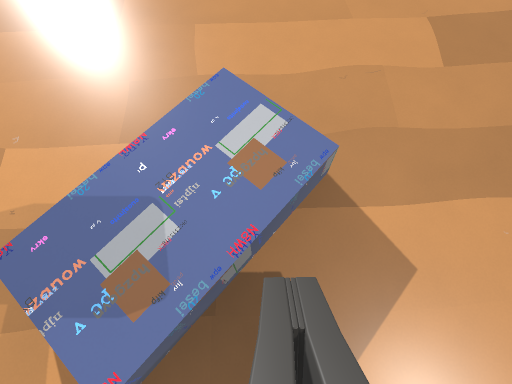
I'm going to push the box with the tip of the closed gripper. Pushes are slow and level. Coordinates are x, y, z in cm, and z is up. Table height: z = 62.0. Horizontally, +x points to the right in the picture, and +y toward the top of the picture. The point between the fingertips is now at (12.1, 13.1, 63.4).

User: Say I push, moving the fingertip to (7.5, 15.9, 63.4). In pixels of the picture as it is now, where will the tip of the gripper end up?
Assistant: (164, 227)

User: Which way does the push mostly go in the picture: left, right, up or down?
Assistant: left

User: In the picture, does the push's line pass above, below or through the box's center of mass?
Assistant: Below it

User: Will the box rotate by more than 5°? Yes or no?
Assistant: Yes

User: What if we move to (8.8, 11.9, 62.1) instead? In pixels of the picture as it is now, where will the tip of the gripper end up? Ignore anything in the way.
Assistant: (197, 343)

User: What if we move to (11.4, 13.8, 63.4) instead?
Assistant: (267, 283)

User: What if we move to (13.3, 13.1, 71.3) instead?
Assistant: (482, 252)
